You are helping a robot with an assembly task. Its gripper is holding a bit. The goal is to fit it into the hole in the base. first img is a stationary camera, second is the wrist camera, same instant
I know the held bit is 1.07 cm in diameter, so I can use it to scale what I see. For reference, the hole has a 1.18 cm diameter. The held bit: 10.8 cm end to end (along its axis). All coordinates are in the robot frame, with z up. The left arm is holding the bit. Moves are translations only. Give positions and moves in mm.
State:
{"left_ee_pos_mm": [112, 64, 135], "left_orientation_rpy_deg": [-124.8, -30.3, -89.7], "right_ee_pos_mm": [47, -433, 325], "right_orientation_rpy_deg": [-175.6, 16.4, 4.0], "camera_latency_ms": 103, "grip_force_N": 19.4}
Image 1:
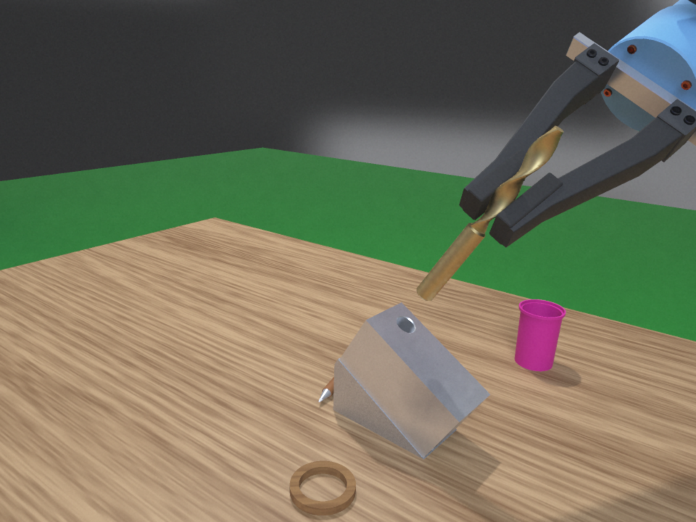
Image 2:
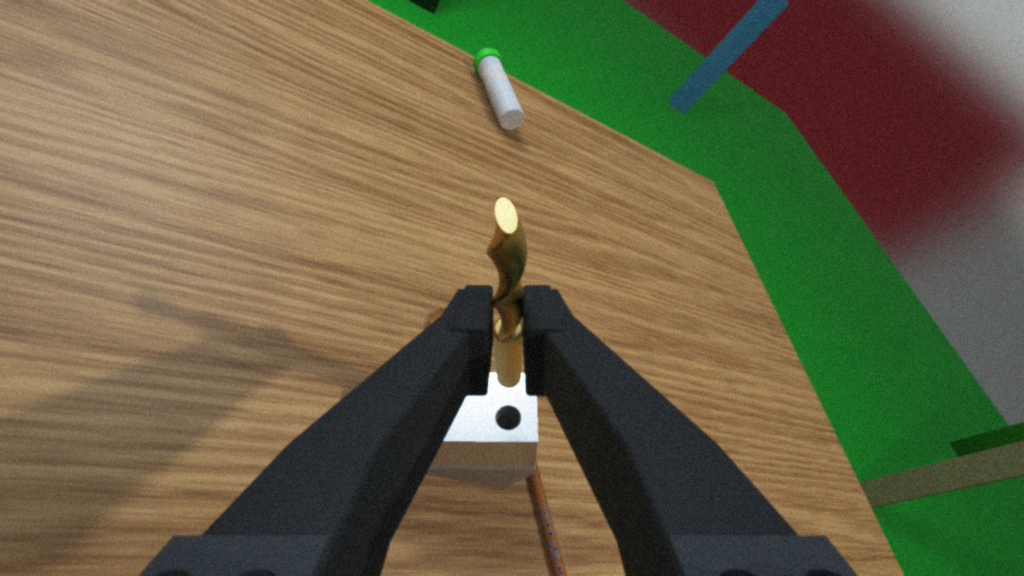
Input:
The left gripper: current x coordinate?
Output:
112 mm
